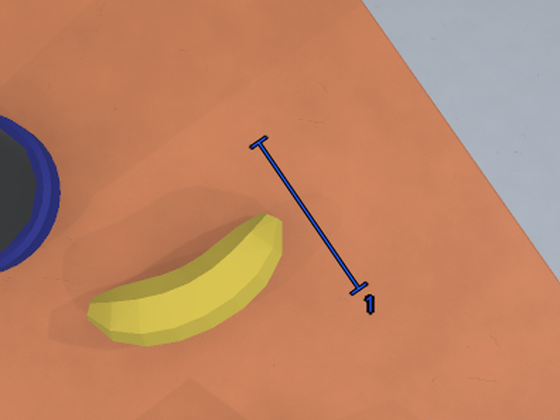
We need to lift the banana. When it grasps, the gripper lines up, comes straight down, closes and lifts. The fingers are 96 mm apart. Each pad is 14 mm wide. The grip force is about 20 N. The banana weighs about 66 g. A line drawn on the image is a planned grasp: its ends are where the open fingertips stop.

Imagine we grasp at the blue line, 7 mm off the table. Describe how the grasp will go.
The fingers miss it, and close on air.
